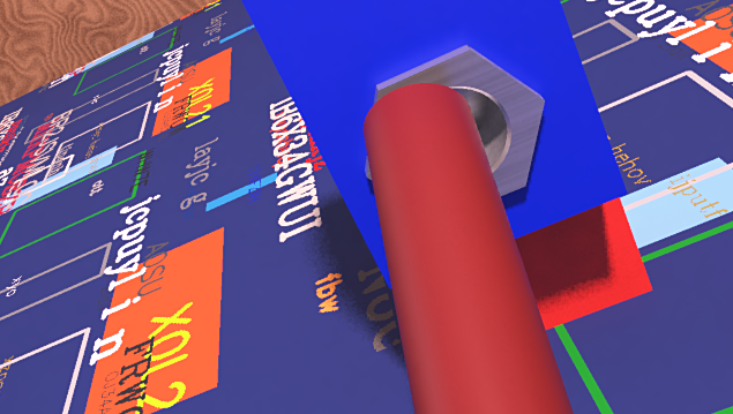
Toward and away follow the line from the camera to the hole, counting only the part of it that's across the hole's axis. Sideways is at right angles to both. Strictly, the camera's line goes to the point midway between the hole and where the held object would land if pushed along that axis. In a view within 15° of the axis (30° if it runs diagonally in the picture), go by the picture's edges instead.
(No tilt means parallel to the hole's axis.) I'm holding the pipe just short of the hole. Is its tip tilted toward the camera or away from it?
Toward the camera.

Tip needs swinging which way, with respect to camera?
Away from the camera.

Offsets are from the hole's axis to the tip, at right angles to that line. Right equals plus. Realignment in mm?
5.6 mm

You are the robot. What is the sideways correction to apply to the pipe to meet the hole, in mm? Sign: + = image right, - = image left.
+5.6 mm

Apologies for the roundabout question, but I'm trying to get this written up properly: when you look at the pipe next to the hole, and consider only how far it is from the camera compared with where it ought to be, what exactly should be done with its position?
Move it farther from the camera

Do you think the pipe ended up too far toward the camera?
Yes

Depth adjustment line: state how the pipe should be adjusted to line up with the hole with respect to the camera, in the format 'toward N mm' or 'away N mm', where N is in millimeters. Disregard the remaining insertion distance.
away 11.0 mm

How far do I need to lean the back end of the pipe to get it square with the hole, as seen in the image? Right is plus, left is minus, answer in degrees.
7°

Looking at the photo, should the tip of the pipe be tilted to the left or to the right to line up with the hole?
To the left.
